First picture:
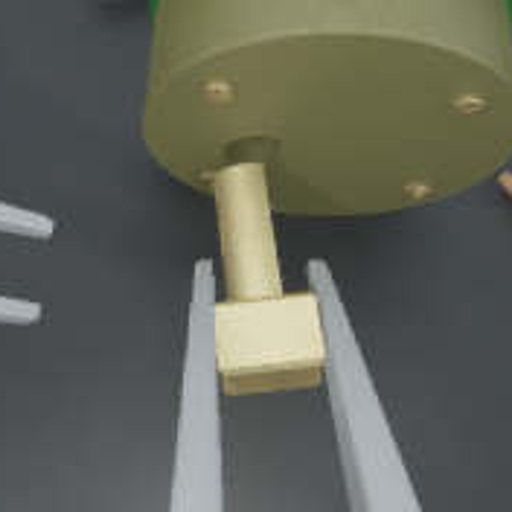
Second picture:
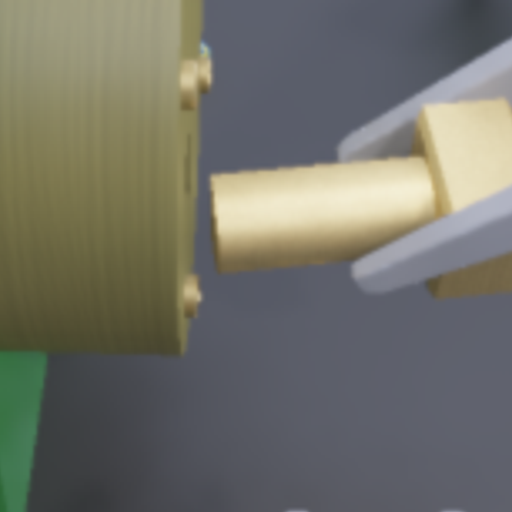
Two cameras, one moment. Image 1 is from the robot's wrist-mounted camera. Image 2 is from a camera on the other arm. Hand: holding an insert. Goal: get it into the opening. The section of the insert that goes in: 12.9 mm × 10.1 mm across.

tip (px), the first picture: (245,178)
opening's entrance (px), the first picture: (257,152)
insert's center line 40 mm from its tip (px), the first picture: (273,380)
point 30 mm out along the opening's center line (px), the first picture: (253,300)
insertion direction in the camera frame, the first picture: [0.06, -0.86, 0.51]
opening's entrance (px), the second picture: (187,184)
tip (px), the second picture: (213,223)
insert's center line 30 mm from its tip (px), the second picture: (441,202)
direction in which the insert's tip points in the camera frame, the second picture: [-0.99, 0.09, -0.11]
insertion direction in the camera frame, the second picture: [-1.00, -0.03, -0.01]
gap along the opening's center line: 3 mm
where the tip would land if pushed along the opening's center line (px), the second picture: (187,223)
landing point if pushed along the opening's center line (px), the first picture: (245,163)
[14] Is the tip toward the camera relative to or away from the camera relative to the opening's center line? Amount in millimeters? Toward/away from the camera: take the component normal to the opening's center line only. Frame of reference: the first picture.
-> away, 5 mm
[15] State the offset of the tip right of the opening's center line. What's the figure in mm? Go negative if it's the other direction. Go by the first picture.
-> -2
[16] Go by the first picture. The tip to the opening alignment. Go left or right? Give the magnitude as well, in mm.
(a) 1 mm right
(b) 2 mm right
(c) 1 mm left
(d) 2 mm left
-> b
